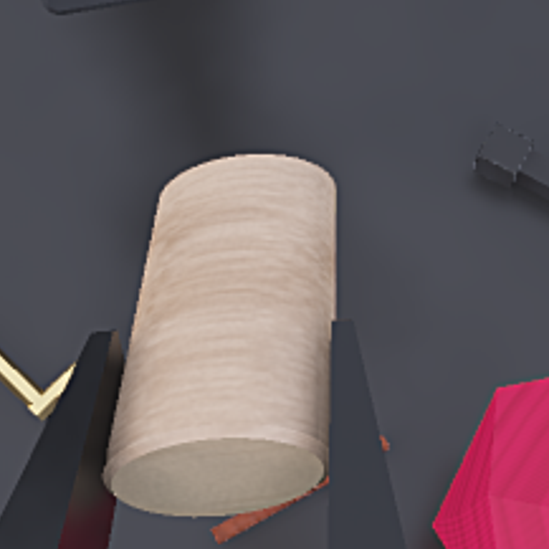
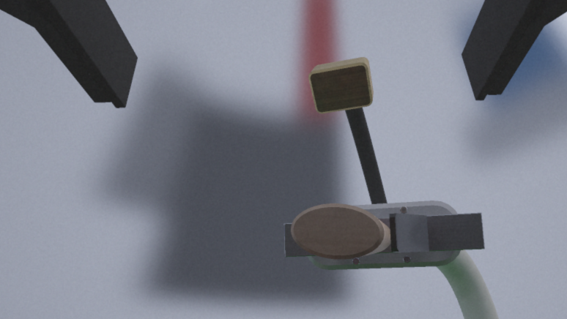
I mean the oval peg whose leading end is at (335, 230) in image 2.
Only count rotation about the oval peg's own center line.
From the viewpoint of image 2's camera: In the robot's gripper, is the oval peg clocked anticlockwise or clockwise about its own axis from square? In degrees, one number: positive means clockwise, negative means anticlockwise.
6

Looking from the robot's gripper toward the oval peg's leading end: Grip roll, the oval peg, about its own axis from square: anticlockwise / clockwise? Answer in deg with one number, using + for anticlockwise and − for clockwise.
6

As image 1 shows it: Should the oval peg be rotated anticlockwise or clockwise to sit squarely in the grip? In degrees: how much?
clockwise, 6°
